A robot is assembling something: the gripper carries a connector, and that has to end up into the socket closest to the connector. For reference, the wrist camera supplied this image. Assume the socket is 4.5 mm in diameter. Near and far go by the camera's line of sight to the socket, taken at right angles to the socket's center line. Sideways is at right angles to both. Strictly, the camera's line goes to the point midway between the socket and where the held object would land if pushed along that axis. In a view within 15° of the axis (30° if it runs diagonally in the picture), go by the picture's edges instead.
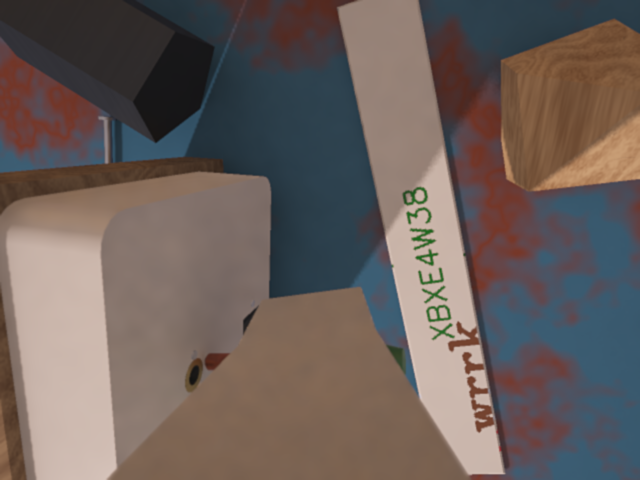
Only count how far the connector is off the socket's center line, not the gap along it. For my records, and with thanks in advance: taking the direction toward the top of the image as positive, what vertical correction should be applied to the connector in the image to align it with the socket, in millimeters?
-3.5 mm
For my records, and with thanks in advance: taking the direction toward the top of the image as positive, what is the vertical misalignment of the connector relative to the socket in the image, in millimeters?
+3.5 mm
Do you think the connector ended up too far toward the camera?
No
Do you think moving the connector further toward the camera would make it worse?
No
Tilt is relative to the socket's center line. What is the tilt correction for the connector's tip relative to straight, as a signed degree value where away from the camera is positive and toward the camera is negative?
-6°
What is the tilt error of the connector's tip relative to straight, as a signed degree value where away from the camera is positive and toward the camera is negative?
+6°
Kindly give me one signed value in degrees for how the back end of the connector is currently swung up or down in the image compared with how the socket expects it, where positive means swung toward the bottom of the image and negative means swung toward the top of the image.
-9°
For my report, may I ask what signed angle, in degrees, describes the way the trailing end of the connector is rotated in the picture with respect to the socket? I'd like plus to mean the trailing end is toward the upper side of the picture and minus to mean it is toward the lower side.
+9°
